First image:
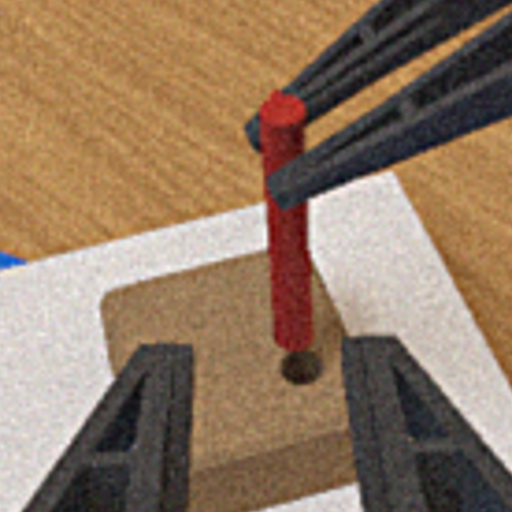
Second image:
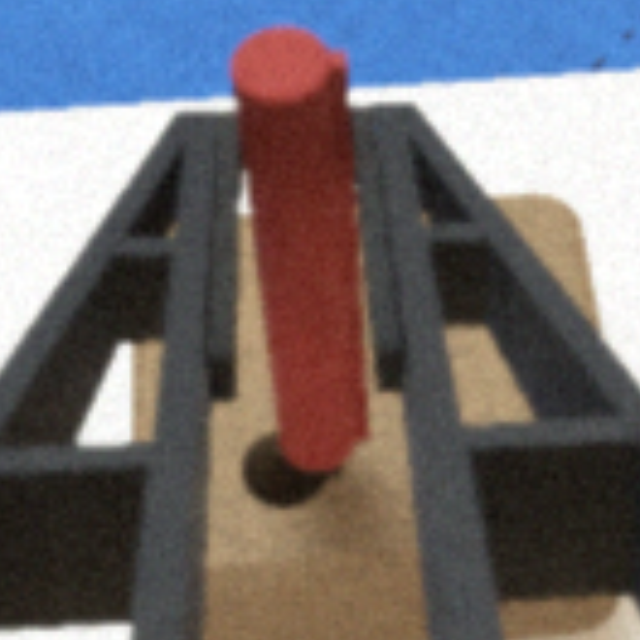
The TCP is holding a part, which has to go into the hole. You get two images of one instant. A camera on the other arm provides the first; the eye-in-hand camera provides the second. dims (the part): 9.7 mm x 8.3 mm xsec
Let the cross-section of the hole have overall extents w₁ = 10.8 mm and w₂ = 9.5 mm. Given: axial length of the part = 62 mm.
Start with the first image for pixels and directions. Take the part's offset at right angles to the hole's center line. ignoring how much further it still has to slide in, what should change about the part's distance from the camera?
make it closer

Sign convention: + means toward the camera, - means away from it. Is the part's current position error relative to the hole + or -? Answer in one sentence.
The error is -.

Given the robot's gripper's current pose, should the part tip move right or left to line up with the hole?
right

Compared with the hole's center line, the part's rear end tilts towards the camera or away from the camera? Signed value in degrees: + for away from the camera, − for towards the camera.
-1

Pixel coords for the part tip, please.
(293, 337)

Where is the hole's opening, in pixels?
(302, 367)

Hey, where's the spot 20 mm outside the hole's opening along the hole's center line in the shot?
(298, 300)

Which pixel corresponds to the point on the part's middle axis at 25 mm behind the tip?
(289, 252)

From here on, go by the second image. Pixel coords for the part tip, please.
(318, 437)

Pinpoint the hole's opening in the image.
(285, 468)

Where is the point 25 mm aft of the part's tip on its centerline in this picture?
(305, 308)

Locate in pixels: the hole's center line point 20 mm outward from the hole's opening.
(277, 371)

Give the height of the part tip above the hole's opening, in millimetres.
5

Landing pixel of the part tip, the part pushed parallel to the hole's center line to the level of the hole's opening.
(319, 463)

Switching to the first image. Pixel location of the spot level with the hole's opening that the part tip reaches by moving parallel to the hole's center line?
(294, 354)

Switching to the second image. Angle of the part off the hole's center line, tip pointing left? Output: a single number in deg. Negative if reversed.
-1
